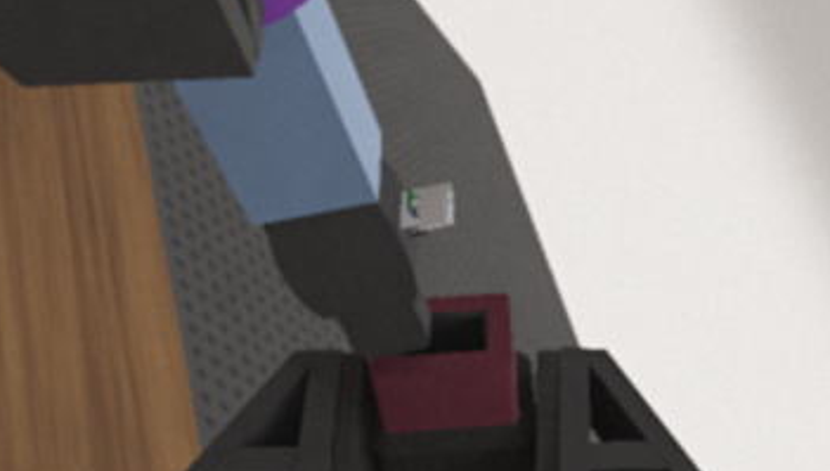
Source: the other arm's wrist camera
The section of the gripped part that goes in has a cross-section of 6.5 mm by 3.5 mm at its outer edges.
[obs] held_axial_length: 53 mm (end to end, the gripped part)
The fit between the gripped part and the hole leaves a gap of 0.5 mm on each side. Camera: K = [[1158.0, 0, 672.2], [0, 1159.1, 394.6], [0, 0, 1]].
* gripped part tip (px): x=397, y=341
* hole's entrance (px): x=441, y=332
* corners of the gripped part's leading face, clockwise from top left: x=367, y=335, x=427, y=323, x=427, y=347, x=366, y=359
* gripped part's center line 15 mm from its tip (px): x=335, y=213
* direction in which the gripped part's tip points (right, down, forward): [0.13, 0.62, 0.77]
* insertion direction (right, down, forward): [-0.03, 0.66, 0.75]
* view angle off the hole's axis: 45°

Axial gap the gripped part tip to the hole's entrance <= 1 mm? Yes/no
yes
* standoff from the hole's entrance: 0.6 mm
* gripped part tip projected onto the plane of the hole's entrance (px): x=398, y=346

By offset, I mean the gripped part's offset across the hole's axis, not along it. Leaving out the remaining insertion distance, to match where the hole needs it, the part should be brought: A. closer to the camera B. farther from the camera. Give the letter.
B

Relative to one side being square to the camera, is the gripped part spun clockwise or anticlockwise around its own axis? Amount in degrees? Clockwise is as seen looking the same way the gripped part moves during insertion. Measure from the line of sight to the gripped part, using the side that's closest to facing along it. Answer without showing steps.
19° clockwise

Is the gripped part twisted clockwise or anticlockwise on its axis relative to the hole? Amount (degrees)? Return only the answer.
0°

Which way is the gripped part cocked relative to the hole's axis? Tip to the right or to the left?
right

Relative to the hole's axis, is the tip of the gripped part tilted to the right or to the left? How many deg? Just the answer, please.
10° right
